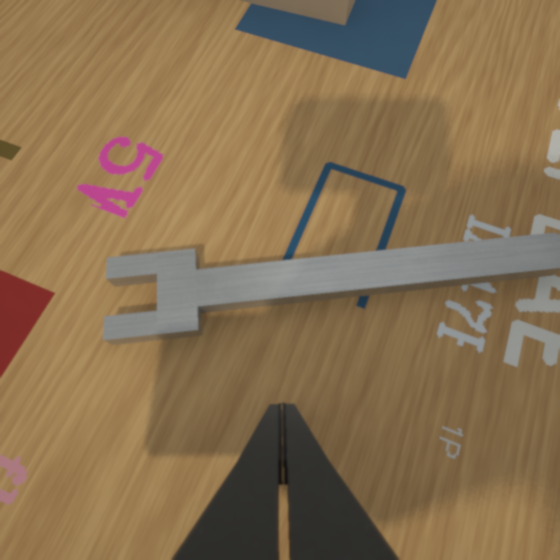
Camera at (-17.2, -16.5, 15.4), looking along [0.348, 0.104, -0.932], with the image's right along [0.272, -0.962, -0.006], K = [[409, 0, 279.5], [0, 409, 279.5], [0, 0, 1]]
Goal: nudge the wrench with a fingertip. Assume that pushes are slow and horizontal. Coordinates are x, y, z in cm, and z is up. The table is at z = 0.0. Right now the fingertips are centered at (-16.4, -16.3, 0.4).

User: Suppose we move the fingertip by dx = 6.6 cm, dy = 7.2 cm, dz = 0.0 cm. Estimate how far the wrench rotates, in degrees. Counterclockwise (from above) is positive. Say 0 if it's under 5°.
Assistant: -28
